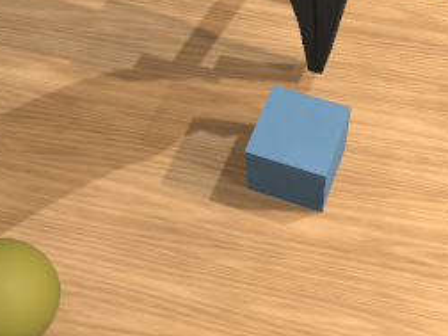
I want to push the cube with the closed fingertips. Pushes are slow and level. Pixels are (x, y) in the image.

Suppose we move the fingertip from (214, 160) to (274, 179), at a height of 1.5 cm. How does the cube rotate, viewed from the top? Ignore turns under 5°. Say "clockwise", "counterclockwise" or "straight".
counterclockwise
